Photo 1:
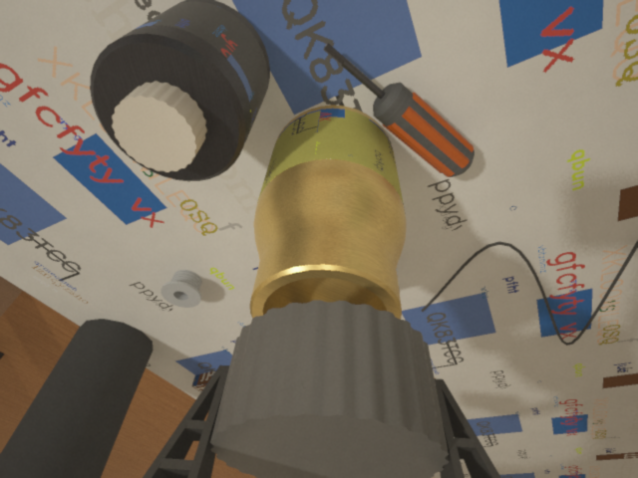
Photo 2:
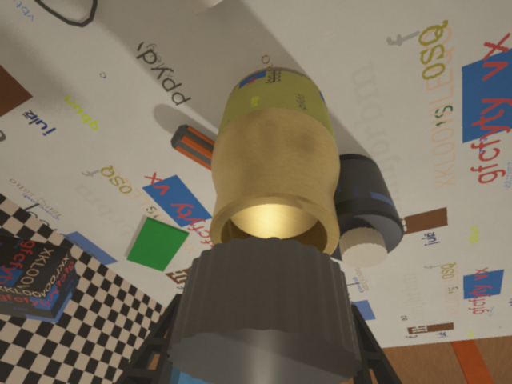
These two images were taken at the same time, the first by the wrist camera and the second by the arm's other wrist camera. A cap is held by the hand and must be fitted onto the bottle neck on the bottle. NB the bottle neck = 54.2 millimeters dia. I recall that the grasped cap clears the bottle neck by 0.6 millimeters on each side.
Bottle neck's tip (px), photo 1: (324, 318)
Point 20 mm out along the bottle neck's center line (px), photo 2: (272, 285)
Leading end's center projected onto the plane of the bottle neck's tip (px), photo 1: (332, 311)
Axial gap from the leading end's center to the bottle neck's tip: 18 mm
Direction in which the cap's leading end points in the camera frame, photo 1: [0.06, -0.68, 0.73]
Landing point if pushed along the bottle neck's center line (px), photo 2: (266, 247)
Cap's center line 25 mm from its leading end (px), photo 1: (328, 446)
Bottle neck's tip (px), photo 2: (273, 241)
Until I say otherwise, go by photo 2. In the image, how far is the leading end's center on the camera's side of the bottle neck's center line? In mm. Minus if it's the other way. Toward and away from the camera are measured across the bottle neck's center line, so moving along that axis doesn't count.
-4
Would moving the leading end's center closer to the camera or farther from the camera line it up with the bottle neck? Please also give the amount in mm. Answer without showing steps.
Closer, 4 mm
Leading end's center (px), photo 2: (265, 284)
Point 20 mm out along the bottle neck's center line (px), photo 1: (322, 371)
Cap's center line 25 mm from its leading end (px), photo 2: (263, 356)
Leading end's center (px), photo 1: (331, 358)
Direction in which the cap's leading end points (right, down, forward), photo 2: [0.06, -0.68, 0.73]
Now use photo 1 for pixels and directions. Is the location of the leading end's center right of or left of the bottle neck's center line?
Right
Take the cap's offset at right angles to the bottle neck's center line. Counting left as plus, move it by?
3 mm
